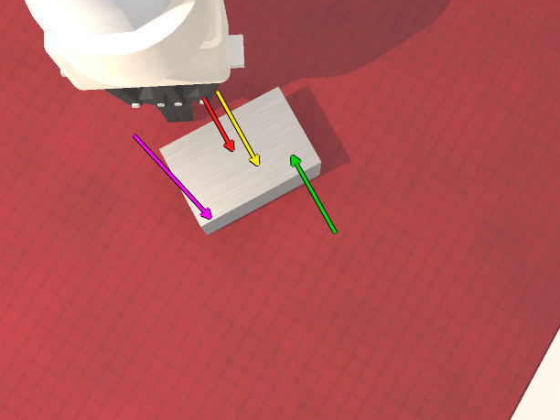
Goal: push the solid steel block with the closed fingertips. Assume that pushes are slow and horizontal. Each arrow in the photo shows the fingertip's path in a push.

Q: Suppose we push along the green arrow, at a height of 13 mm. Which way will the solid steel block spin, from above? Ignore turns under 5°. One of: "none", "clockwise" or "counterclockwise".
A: counterclockwise
